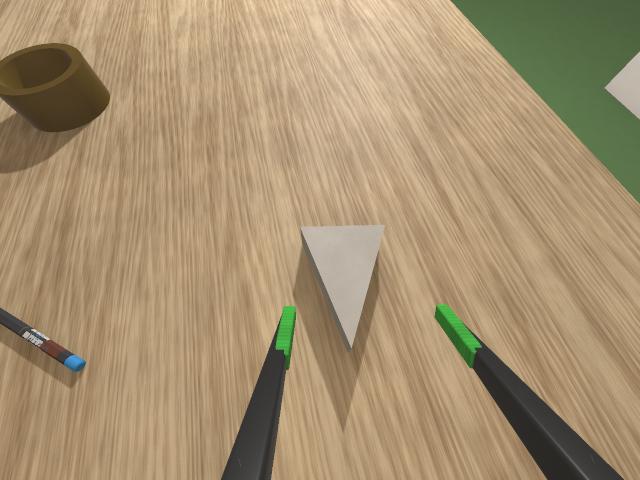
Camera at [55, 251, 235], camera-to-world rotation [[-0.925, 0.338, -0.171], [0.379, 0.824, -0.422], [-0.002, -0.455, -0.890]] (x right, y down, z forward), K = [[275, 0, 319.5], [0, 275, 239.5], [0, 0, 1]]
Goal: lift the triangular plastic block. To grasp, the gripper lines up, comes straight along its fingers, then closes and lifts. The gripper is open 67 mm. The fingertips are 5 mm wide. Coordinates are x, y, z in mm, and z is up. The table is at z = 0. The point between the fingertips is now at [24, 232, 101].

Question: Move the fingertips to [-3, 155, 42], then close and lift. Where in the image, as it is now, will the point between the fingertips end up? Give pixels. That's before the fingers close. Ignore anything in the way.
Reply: [342, 226]

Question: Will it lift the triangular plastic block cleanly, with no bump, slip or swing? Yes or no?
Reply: No
